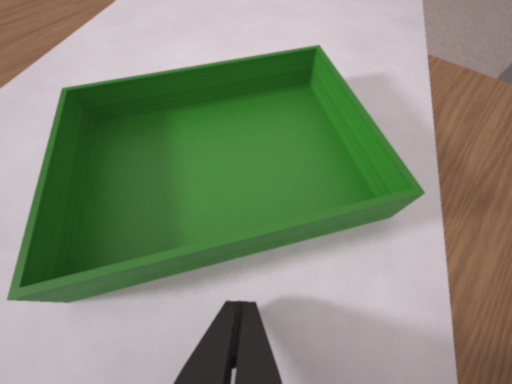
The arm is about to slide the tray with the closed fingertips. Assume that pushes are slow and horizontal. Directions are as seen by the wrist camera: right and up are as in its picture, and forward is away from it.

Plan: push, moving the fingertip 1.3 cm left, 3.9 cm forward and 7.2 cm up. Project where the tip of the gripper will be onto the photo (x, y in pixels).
(226, 173)

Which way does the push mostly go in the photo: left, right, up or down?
up

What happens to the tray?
It slides along with almost no turn.
